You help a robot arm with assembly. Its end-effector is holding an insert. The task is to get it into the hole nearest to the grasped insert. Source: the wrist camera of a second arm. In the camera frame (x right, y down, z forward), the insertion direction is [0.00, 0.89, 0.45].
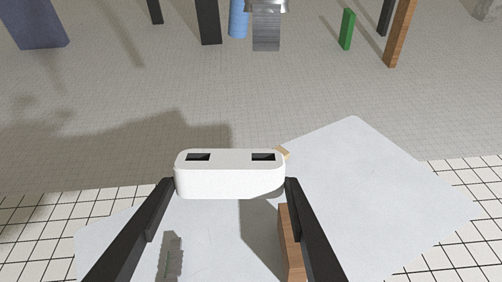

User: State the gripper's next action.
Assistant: It's lined up and straight, so guide it straight in.
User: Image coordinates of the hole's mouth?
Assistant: (263, 156)
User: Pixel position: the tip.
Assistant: (265, 50)
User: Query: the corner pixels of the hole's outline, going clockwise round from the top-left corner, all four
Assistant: (251, 153), (274, 153), (275, 160), (251, 160)
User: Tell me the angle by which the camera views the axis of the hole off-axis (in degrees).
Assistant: 60
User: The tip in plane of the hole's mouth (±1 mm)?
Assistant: No
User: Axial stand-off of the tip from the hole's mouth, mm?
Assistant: 51 mm
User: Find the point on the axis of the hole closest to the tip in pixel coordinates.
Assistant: (265, 49)
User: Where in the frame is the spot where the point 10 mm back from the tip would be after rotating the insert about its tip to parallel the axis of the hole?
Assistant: (266, 24)
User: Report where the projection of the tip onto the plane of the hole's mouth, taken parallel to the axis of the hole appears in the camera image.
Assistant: (263, 156)
